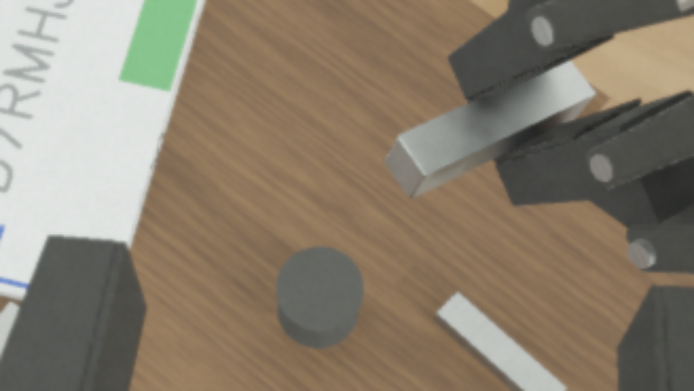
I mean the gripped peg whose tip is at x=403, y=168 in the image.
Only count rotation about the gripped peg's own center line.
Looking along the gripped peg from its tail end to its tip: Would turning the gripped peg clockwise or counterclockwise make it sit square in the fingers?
counterclockwise
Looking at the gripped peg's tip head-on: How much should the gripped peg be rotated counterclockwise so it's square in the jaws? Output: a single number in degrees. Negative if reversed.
-22
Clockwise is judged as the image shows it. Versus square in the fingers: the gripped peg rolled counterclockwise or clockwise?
counterclockwise
